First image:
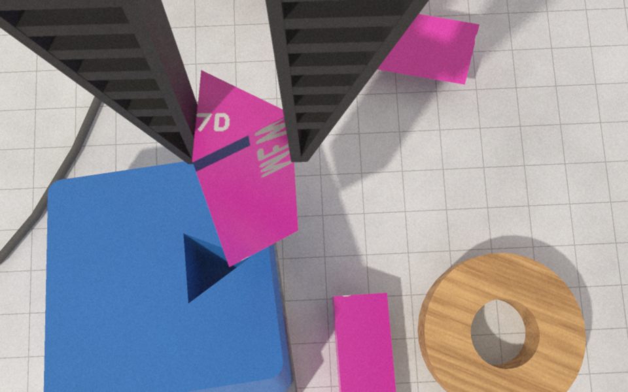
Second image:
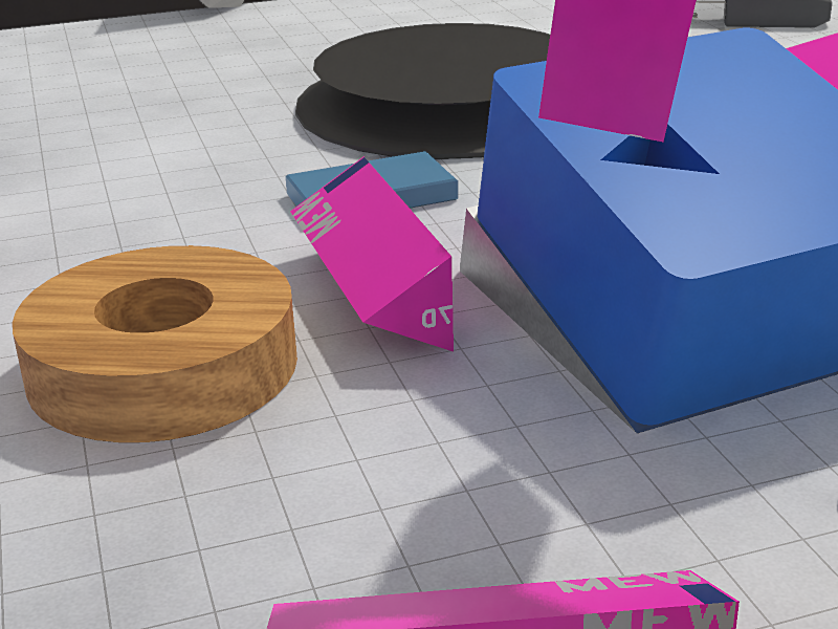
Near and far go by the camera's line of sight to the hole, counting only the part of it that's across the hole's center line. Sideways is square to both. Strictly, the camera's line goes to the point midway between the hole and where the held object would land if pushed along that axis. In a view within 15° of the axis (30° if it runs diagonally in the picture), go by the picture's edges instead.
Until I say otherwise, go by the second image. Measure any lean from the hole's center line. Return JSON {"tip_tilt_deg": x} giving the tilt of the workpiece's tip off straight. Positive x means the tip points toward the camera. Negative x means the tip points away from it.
{"tip_tilt_deg": -4}
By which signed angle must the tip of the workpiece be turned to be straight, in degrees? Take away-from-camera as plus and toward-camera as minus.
-4°
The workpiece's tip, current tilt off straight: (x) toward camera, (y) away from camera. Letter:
y
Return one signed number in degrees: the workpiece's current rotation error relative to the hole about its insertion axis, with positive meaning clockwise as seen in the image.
8
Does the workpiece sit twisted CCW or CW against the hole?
It sits twisted 8° CW.
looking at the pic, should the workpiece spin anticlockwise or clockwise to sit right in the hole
anticlockwise
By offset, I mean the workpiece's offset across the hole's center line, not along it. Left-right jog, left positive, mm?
-11.9 mm
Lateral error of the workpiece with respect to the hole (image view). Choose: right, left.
Left
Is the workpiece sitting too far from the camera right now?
No
